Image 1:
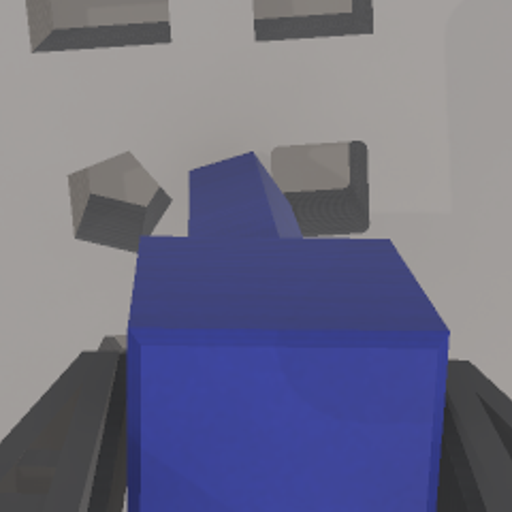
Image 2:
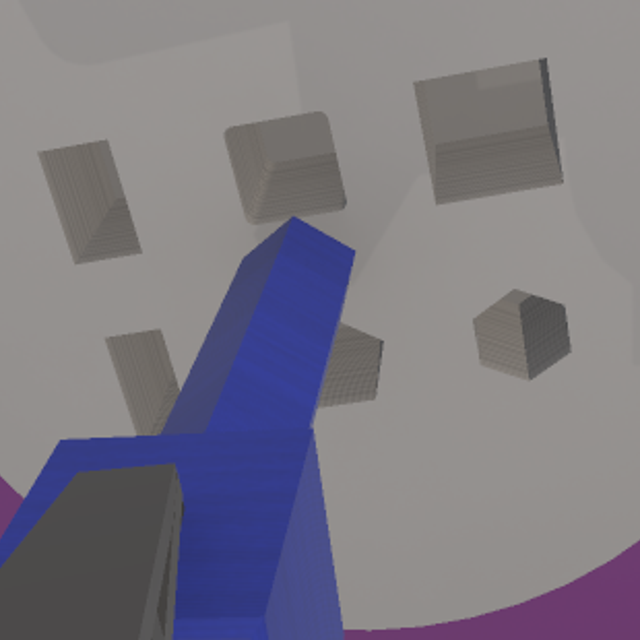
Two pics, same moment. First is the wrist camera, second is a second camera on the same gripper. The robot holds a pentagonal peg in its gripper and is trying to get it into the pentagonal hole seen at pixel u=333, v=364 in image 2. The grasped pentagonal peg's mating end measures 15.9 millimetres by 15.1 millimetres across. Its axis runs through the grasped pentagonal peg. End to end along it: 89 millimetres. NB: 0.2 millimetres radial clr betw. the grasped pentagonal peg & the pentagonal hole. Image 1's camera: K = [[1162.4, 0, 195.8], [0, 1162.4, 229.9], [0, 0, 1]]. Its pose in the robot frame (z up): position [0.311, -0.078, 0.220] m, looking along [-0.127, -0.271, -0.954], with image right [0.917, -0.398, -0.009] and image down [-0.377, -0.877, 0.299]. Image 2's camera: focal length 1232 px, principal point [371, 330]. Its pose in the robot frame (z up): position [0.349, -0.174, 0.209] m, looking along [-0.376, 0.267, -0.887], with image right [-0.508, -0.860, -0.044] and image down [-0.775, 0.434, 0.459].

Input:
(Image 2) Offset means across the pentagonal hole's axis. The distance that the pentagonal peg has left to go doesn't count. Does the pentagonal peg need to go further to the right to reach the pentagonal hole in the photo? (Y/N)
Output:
Y
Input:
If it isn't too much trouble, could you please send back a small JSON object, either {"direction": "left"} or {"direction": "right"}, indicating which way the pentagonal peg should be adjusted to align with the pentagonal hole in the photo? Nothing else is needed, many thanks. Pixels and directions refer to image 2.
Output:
{"direction": "right"}
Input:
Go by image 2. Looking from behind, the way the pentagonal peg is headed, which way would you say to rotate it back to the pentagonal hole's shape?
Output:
Counterclockwise.
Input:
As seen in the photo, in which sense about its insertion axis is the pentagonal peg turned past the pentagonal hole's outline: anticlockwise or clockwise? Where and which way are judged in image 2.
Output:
clockwise
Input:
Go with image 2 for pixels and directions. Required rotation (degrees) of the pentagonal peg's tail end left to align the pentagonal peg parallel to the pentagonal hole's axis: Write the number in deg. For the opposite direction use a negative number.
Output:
-3
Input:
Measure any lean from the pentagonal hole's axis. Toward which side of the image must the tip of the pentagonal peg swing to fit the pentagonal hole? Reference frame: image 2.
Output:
Left
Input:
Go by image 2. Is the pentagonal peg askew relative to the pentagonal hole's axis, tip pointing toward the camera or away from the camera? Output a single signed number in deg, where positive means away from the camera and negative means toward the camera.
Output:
0
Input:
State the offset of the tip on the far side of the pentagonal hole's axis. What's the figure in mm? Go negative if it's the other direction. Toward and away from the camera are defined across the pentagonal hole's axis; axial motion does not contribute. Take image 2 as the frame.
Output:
-17
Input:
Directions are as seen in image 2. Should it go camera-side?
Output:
No.
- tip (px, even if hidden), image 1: [233, 202]
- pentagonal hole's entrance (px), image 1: [116, 204]
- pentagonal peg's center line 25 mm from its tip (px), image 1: [242, 248]
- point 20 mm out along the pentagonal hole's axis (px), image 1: [105, 244]
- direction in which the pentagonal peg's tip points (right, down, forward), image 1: [-0.01, -0.25, 0.97]
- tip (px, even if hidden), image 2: [302, 270]
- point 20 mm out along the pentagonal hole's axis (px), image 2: [322, 436]
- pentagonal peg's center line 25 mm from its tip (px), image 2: [272, 353]
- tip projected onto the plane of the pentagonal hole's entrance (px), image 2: [305, 256]
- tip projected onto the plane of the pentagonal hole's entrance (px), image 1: [233, 194]
